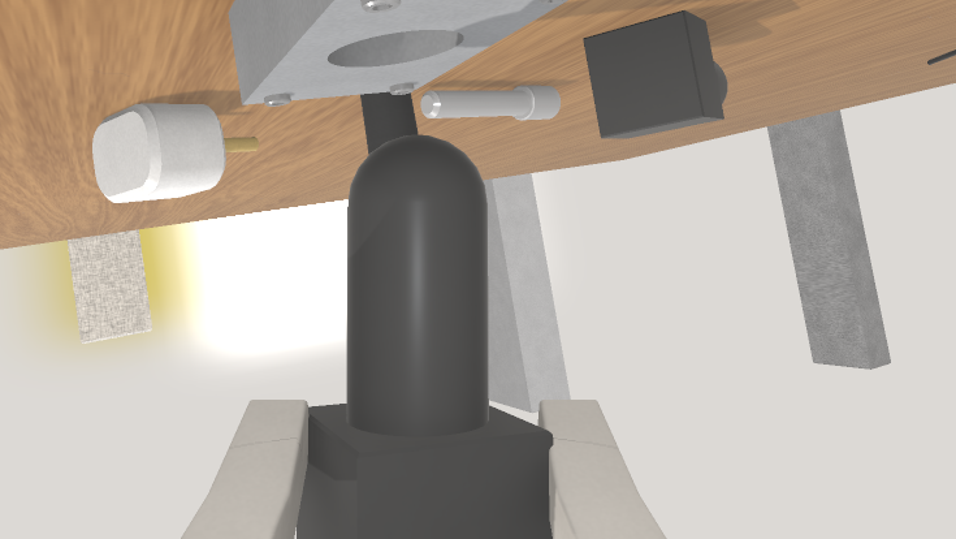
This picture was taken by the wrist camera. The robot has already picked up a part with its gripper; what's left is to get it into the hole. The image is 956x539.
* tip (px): x=417, y=136
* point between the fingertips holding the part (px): x=423, y=423
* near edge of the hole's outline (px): x=392, y=33
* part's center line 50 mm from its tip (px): x=417, y=467
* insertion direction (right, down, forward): [-0.16, -0.98, 0.07]
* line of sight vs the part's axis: 84 degrees
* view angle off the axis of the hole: 77 degrees
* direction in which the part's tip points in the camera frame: [0.00, -1.00, 0.07]
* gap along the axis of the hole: 14.2 mm
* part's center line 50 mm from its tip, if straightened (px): x=471, y=463
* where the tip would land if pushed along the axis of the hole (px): x=403, y=46

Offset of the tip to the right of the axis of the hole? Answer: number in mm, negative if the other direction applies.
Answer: 1.2

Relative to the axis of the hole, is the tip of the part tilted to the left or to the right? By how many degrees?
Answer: right, 9 degrees

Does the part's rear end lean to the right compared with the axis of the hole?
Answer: no
